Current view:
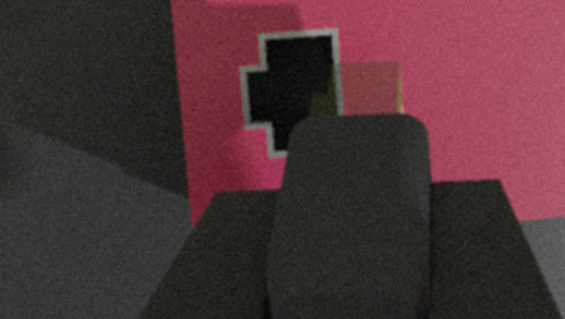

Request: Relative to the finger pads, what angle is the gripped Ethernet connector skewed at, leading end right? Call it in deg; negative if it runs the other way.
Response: 0
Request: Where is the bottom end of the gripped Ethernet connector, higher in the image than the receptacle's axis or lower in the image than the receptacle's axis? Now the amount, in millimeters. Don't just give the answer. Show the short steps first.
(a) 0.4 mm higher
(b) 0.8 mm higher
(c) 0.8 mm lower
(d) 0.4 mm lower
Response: Leading end at (369, 113), receptacle at (302, 93)
Gap along the axis ≈ 12.0 mm
Pushed straight in, it lands at (360, 99)
Its miss has a component of 7.5 px down in the image
Scale that way ≈ 9.24 px/mm
Offset = 7.5 / 9.24 = 0.8 mm
Final answer: c
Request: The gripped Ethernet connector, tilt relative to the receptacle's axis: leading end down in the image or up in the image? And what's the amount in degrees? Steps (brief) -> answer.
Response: Leading end at (369, 113)
30 mm back along its center line: (356, 269)
If it were straight, that would be at (402, 161)
The difference has a component of 110.6 px down in the image
At about 11.87 px/mm, that's 110.6 / 11.87 = 9.3 mm
Its back end leans asin(9.3 / 30) = 18° that way, so its leading end points up in the image
Final answer: up, 18°
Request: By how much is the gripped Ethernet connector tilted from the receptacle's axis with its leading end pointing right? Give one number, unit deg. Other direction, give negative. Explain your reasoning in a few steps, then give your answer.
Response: Leading end at (369, 113)
30 mm back along its center line: (356, 269)
If it were straight, that would be at (402, 161)
The difference has a component of 46.5 px left
At about 12.14 px/mm, that's 46.5 / 12.14 = 3.8 mm
Its back end leans asin(3.8 / 30) = 7° that way, so its leading end points right
Final answer: 7
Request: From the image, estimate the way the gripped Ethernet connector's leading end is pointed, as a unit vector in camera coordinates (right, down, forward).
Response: [-0.07, -0.44, 0.90]
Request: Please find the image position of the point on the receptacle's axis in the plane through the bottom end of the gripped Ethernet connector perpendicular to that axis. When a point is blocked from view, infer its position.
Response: (308, 107)
